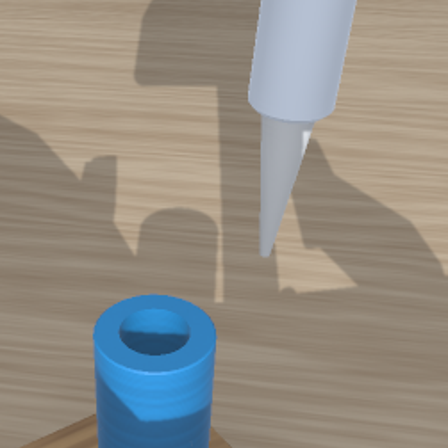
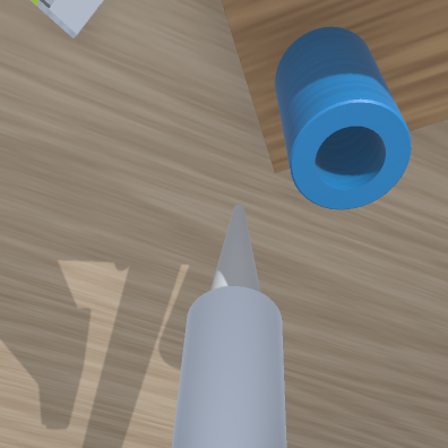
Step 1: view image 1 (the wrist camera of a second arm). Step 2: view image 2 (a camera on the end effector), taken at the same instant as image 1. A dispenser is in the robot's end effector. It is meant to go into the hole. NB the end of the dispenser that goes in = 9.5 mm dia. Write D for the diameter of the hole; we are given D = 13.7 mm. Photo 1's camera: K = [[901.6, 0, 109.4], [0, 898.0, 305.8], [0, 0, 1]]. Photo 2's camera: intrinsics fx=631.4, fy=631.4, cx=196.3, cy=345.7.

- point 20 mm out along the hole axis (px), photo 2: (368, 216)
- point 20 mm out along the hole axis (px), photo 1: (155, 246)
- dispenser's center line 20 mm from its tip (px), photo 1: (280, 160)
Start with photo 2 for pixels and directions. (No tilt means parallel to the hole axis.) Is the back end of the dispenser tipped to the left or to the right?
left
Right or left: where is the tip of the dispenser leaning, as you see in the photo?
right
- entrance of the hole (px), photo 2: (350, 159)
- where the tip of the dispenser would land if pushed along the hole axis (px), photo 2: (236, 175)
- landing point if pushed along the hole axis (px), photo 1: (259, 303)
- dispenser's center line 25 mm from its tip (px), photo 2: (235, 295)
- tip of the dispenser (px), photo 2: (238, 208)
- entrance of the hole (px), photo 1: (154, 331)
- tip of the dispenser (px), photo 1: (264, 254)
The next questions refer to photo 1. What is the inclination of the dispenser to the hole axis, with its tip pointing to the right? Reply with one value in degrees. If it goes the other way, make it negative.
-3
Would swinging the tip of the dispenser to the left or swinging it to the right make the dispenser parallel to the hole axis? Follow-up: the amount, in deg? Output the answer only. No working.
3° right
